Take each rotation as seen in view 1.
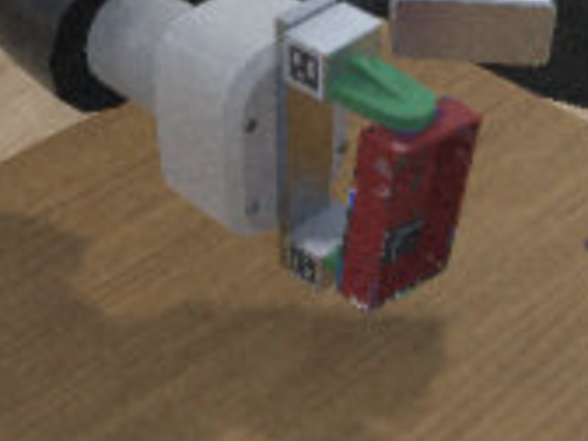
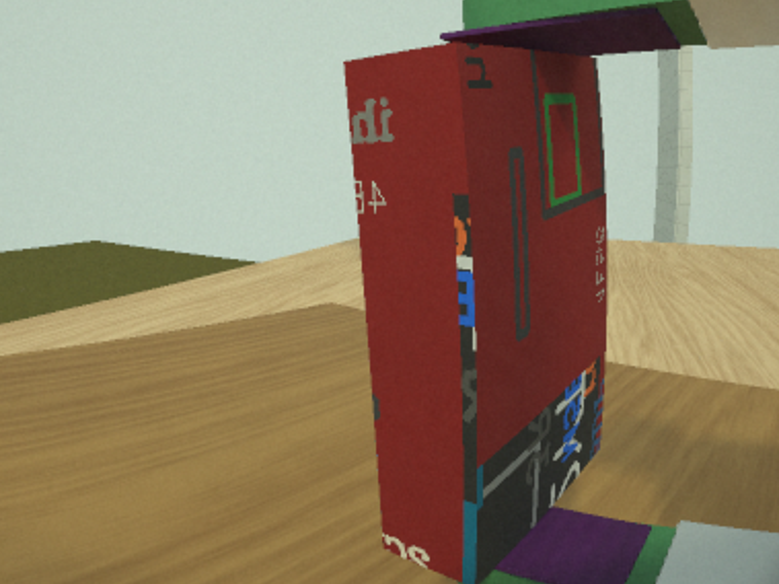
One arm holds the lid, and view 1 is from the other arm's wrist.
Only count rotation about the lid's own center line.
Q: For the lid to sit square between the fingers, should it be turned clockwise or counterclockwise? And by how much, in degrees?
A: 7.6° counterclockwise
